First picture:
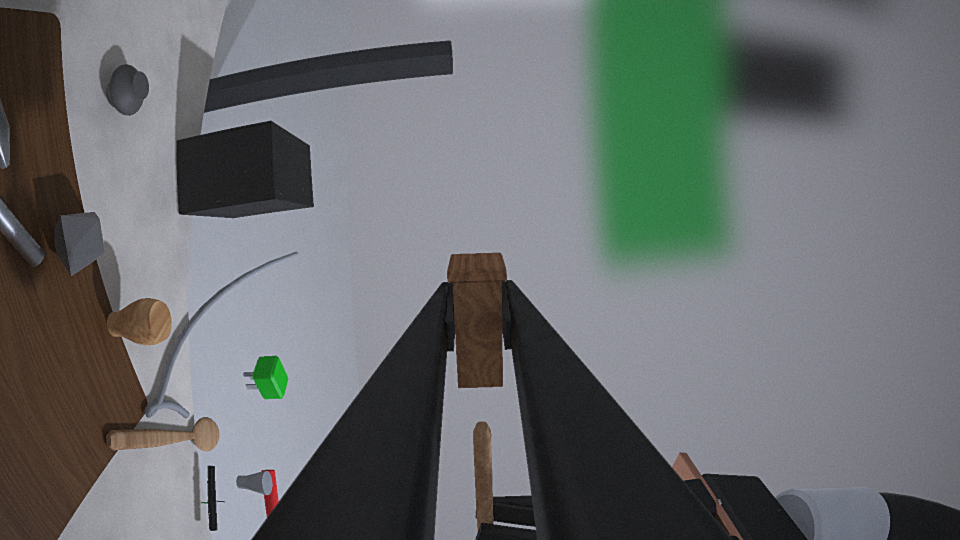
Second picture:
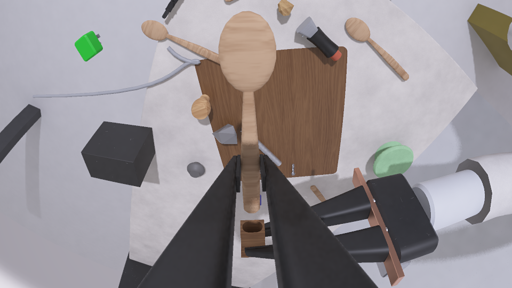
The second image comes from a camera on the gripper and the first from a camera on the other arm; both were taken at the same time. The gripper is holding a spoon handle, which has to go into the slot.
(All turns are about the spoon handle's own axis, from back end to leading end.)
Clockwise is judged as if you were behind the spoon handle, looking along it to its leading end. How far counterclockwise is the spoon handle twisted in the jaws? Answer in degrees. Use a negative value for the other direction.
0
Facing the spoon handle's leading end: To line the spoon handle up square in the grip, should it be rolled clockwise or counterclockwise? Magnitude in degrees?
0°
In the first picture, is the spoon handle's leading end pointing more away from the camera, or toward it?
Toward
